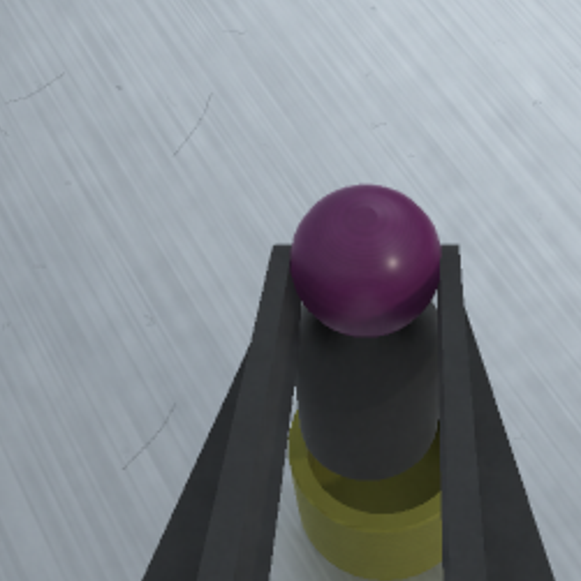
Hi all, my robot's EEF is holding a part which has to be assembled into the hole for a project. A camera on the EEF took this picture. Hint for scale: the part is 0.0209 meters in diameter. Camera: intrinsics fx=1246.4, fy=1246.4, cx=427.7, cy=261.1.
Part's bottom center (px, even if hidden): (369, 418)
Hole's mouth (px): (383, 440)
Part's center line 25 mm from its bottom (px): (367, 334)
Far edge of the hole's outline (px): (379, 372)
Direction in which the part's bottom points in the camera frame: [-0.03, 0.56, 0.83]
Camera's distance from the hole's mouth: 20.2 cm
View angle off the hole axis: 26°
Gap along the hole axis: 11.7 mm
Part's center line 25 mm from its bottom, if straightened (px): (363, 334)
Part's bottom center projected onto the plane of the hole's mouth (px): (371, 451)
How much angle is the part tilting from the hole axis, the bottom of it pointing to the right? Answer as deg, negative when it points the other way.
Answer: -1
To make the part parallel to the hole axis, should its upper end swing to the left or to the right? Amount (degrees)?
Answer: Left, 1°
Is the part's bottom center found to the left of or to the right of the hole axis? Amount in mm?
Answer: Left, 2.1 mm
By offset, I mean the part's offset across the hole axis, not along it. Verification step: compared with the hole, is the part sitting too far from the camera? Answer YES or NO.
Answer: NO
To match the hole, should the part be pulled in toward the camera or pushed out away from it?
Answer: Pushed out
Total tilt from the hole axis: 1°
